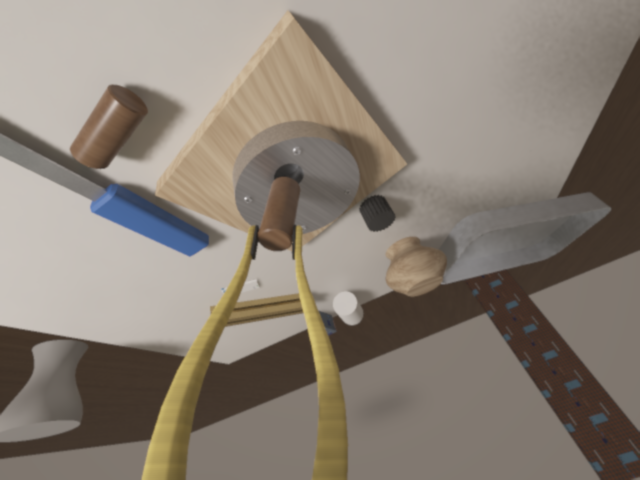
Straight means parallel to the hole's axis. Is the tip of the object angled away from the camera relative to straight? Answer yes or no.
yes
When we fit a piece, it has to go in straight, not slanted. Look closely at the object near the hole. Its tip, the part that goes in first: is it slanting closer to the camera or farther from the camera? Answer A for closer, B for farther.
B
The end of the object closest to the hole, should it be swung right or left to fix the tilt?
It should be swung left.
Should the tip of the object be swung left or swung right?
It should be swung left.
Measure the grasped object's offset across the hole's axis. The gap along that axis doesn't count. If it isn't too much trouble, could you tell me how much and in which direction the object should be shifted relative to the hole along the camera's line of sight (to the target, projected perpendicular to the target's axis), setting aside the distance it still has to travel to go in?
3.5 mm toward the camera
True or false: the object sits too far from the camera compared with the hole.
True
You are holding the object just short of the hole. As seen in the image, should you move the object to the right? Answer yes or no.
Yes
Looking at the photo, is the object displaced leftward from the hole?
Yes
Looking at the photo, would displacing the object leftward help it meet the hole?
No
